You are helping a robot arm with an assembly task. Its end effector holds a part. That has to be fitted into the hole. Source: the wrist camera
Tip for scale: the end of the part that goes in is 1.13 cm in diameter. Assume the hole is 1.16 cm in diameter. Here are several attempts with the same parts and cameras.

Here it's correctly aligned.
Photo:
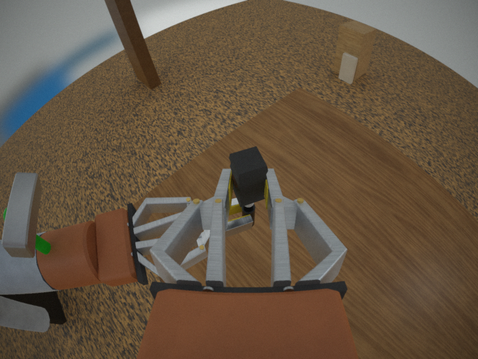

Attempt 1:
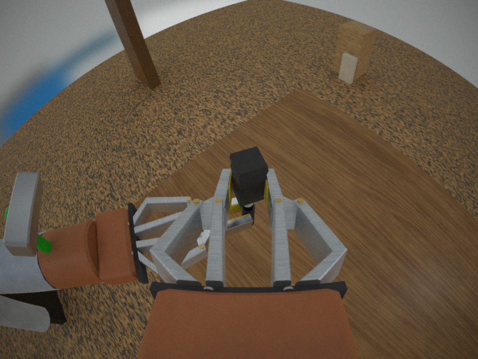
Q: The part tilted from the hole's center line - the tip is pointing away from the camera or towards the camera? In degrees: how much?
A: 0°

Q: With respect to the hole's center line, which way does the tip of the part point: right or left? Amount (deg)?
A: Left, 1°

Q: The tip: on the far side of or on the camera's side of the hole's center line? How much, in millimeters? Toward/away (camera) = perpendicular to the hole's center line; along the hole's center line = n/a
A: Camera's side, 1.5 mm

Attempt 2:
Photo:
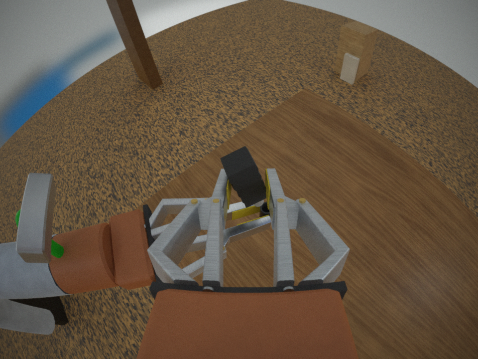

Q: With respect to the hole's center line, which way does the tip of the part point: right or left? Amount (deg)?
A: Right, 15°

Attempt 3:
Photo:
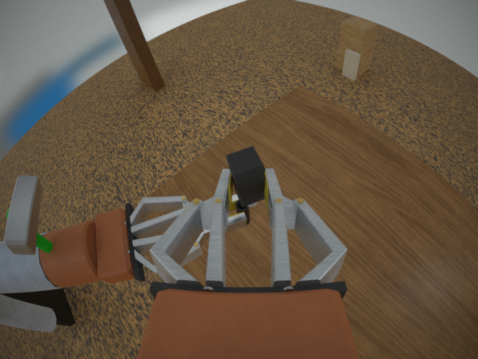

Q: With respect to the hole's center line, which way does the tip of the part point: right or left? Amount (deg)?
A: Right, 2°

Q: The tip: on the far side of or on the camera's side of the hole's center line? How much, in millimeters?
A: Camera's side, 4.5 mm

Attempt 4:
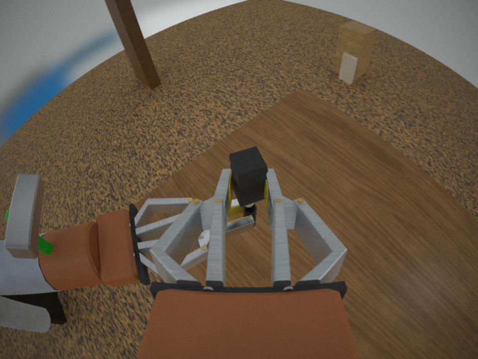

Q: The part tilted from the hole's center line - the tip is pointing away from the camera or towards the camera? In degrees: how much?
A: 0°

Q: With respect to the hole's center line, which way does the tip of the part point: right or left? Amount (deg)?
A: 0°

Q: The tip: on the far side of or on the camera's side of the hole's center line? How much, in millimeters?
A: Camera's side, 0.2 mm

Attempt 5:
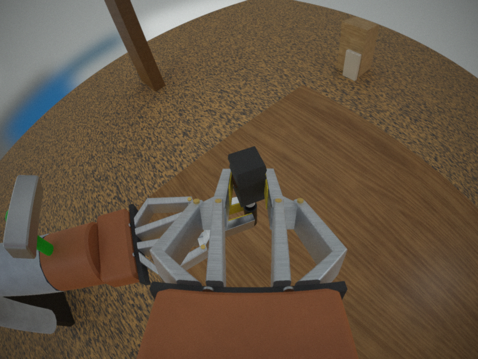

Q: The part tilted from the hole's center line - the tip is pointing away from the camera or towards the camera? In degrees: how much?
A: 0°

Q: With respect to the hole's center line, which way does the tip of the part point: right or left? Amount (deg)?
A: 0°

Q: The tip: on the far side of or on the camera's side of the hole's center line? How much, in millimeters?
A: 0.0 mm
